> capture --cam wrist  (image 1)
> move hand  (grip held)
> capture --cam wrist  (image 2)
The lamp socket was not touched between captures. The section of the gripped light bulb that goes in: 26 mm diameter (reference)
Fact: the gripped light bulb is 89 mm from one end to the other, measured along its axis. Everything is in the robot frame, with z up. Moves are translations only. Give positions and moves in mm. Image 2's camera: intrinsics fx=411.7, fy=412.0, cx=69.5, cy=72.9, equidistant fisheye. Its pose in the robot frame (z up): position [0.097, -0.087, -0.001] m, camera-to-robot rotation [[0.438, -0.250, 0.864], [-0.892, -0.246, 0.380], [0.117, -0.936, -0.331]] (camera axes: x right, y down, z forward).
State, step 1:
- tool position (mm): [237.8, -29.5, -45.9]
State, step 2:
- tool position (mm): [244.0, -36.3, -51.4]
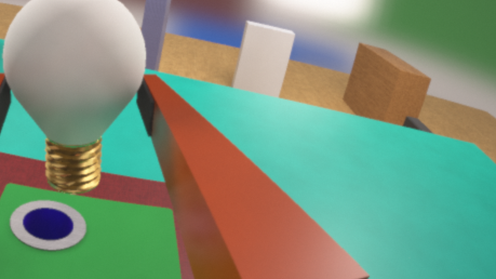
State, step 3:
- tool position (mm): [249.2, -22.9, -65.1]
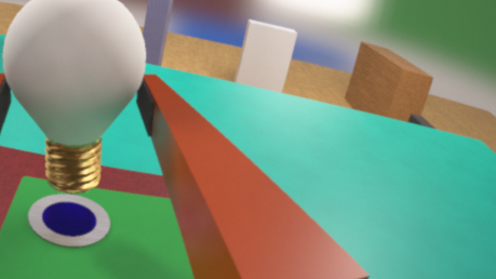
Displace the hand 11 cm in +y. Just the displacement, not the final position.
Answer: [0.0, 110.0, 0.0]
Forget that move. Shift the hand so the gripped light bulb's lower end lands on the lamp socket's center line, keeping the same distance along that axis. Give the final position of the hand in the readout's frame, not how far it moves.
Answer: [246.2, -25.2, -65.1]
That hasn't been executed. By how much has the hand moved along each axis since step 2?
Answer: [5.2, 13.4, -13.7]
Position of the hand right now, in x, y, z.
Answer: [249.2, -22.9, -65.1]
